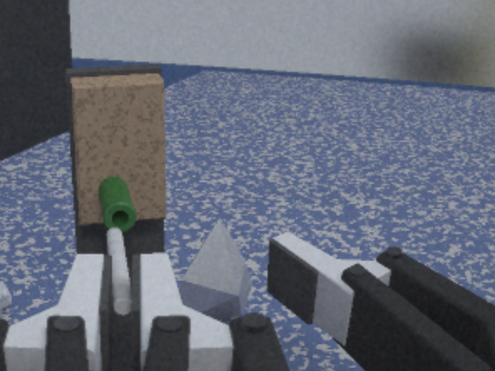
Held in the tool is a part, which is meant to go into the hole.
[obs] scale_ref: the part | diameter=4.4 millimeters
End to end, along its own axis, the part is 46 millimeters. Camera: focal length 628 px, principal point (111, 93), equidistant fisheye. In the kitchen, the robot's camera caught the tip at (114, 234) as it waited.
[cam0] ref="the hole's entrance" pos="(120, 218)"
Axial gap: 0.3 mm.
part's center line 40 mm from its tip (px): (122, 295)
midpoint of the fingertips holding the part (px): (122, 290)
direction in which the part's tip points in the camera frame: [-0.04, -0.12, 0.99]
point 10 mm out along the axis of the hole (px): (124, 233)
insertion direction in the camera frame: [-0.09, -0.21, 0.97]
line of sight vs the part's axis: 20°
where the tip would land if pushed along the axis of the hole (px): (114, 234)

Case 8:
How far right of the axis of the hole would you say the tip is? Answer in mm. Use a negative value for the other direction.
-2.7

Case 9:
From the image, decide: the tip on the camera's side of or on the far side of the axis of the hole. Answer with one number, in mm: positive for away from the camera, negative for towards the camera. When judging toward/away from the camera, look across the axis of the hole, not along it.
4.3

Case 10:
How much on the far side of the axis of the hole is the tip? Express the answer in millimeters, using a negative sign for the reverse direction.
4.3

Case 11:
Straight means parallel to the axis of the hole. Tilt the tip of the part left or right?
Left

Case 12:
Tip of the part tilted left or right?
Right

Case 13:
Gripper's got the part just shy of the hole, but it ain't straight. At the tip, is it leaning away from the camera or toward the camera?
Away
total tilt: 6°
